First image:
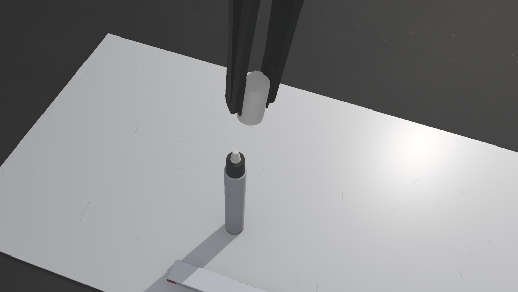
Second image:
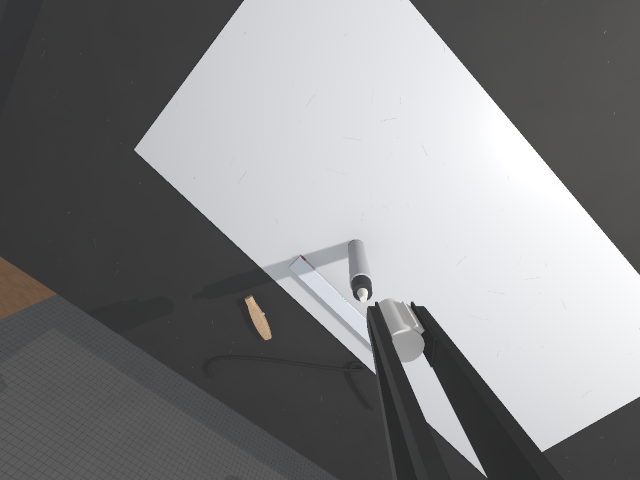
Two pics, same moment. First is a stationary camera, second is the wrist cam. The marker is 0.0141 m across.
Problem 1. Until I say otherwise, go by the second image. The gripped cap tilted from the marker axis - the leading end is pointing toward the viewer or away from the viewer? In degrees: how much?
2° toward
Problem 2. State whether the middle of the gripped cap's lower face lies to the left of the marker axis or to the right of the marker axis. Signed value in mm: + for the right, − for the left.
13.0
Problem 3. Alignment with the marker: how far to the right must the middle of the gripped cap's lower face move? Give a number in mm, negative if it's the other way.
-13.0
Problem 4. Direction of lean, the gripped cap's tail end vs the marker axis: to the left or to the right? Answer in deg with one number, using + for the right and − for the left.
4
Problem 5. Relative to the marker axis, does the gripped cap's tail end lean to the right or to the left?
Right
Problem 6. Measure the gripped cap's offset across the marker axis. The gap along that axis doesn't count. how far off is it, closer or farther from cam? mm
closer, 2.4 mm
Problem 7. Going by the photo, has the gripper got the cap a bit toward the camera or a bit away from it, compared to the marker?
A bit toward the camera, 2.4 mm.
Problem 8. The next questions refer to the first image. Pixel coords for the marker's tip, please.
(235,151)
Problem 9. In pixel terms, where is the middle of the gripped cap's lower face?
(249,115)
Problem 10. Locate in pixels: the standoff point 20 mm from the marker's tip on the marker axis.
(235,133)
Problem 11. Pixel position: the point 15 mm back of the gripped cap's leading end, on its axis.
(252,99)
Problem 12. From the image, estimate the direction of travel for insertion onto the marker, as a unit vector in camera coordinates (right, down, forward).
[-0.05, 0.56, 0.83]
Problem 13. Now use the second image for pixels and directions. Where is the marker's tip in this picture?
(363,299)
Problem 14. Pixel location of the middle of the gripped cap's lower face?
(389,312)
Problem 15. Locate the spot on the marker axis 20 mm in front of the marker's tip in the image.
(365,315)
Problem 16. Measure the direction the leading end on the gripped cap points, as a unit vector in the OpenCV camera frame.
[0.00, -0.27, 0.96]
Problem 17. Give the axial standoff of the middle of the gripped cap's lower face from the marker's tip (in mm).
25.4
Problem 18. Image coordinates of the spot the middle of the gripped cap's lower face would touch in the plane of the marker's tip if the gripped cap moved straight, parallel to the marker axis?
(383,291)
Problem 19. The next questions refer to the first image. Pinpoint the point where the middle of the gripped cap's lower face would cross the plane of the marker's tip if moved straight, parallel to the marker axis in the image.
(248,139)
